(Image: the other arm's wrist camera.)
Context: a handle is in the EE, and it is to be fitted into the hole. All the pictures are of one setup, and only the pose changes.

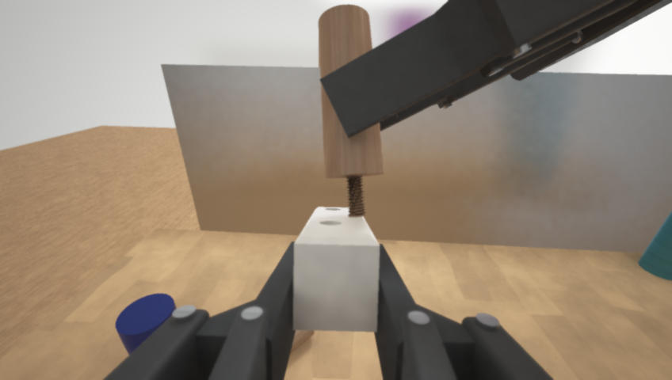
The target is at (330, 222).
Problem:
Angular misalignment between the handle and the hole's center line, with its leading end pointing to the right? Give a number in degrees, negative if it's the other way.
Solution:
5
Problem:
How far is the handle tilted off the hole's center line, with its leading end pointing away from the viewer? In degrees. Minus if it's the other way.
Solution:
-4
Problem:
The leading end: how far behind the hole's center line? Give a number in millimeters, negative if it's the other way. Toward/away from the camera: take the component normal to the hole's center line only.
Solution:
14
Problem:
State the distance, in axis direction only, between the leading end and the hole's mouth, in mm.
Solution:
1 mm

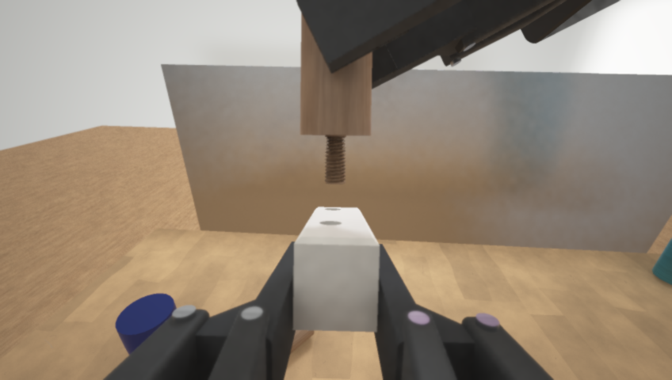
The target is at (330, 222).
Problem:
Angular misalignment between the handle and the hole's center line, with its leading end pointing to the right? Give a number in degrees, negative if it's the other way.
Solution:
1
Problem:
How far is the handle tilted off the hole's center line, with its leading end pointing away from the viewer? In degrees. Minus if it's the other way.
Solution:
7
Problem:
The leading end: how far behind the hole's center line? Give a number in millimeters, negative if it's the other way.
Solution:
0
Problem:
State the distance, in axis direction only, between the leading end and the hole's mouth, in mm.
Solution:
15 mm

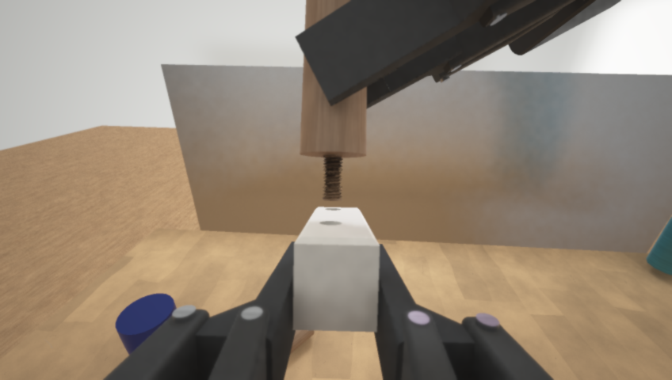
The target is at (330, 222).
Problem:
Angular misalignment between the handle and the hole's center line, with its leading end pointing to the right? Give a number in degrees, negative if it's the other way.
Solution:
0
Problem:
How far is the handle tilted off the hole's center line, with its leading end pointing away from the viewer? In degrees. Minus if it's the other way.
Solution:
-2
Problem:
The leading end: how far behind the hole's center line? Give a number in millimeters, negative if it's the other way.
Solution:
3
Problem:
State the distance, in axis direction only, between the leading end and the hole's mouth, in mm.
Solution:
8 mm

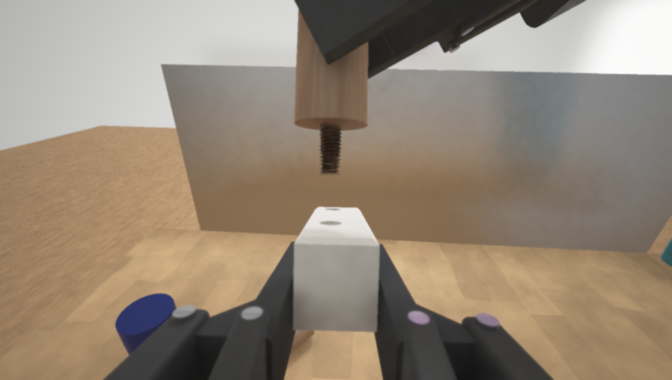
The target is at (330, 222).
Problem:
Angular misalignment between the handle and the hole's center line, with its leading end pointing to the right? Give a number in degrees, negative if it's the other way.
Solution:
0
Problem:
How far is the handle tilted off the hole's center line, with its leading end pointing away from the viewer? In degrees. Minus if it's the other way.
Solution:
0
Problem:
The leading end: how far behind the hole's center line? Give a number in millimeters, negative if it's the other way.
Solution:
-5
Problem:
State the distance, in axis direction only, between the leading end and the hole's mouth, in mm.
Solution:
18 mm

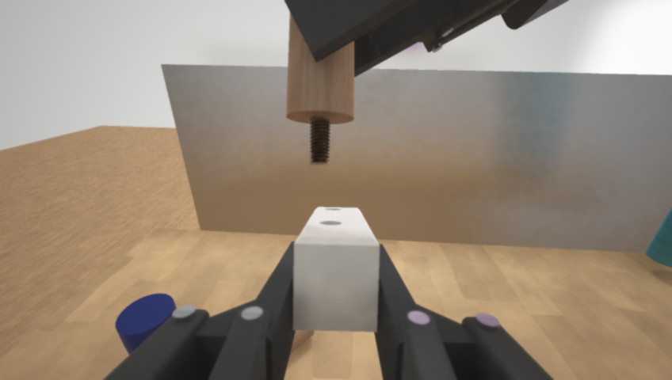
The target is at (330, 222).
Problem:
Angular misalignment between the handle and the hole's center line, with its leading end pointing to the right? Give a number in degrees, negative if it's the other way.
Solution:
0
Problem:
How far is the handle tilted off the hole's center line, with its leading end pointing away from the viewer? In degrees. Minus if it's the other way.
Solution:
0
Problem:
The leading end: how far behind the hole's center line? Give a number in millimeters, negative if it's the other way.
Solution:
2
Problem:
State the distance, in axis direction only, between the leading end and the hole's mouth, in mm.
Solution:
22 mm

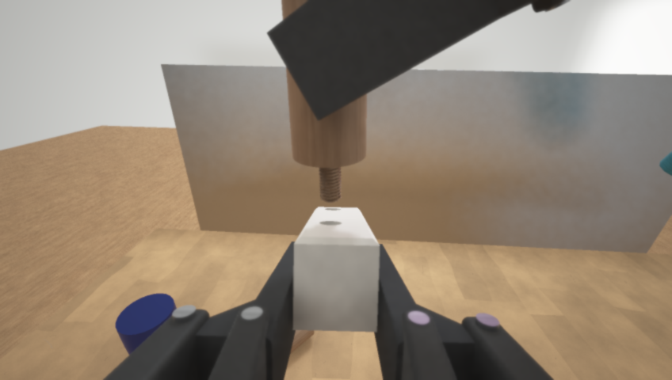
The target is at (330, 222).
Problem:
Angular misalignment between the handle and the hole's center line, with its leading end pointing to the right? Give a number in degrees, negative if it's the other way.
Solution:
3
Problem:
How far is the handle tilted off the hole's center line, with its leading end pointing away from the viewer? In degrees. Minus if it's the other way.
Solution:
23
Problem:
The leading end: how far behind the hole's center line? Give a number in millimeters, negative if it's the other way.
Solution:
0
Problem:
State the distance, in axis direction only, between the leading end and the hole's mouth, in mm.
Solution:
10 mm

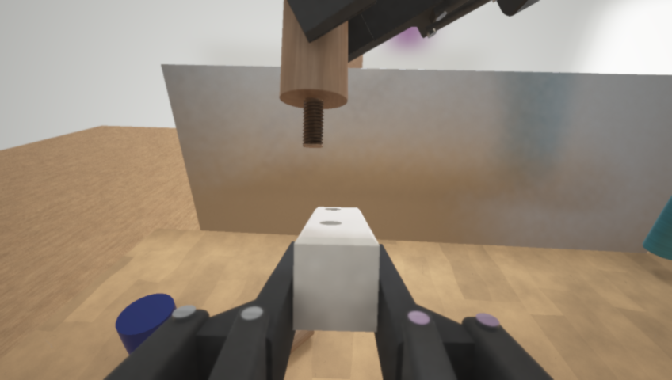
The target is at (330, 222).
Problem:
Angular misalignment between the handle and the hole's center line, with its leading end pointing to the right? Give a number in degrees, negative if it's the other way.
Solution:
0
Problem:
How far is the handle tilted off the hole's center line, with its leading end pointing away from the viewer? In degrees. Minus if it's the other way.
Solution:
-2
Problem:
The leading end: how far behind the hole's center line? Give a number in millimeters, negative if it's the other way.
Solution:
3
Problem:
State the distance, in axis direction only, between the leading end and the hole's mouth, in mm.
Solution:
28 mm

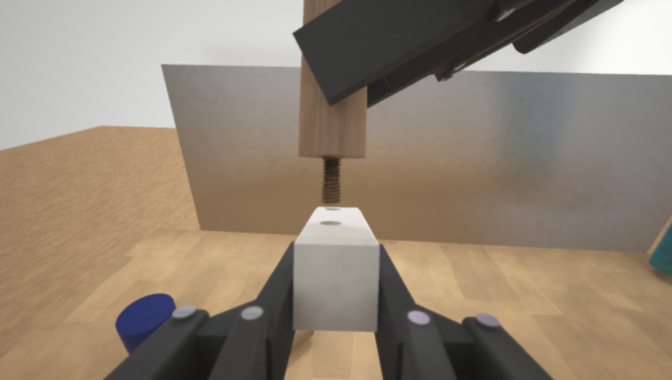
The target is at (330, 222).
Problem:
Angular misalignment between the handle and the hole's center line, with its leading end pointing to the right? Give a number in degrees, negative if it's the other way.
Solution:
0
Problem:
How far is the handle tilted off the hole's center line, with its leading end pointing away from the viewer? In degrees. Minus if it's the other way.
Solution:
0
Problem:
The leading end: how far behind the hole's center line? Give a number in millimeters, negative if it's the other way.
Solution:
0
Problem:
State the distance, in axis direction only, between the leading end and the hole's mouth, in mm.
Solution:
7 mm
